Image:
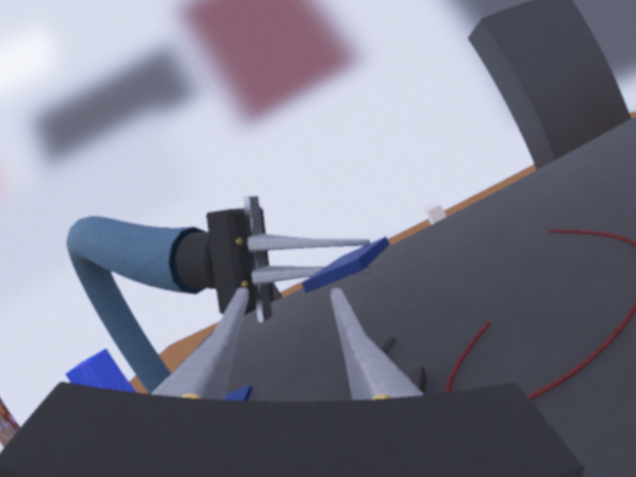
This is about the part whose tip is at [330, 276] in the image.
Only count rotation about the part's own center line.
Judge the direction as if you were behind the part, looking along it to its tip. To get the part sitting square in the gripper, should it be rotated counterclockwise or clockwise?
counterclockwise
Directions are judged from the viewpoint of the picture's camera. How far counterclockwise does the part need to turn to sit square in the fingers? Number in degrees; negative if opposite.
-21
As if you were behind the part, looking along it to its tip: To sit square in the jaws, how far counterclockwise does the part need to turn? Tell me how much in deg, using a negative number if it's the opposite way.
21
